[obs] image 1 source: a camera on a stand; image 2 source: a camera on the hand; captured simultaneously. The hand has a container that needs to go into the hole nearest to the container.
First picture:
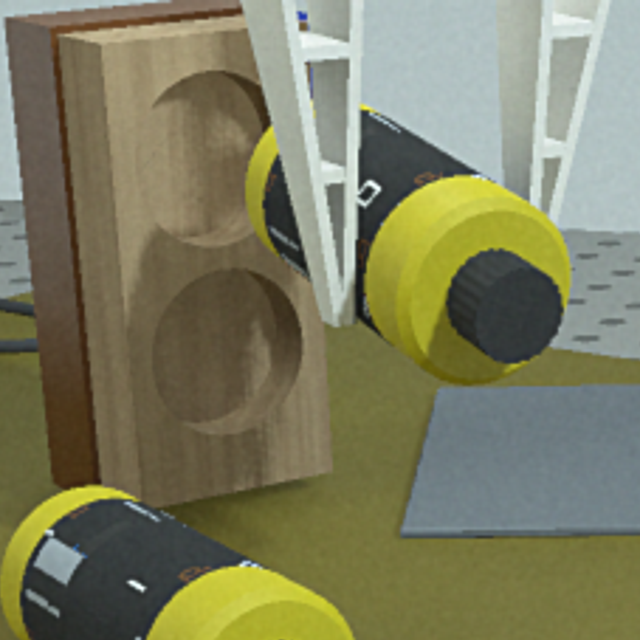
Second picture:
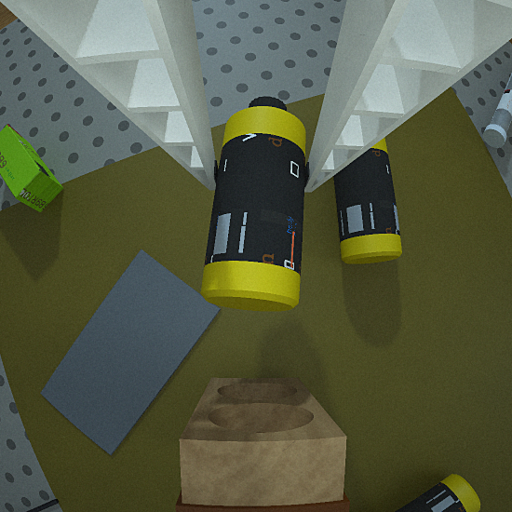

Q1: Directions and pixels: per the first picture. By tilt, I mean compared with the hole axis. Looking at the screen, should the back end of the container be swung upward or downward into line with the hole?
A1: upward
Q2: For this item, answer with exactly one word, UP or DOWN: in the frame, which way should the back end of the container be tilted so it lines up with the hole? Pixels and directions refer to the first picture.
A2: UP
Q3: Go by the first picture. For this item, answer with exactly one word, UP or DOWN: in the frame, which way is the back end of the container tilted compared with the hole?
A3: DOWN
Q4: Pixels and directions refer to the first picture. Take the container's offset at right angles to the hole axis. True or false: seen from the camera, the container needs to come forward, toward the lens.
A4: True
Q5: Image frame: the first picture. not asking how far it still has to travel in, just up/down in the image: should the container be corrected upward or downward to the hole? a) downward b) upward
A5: a
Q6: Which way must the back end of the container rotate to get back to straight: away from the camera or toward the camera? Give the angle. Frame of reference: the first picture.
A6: Away from the camera, 2°
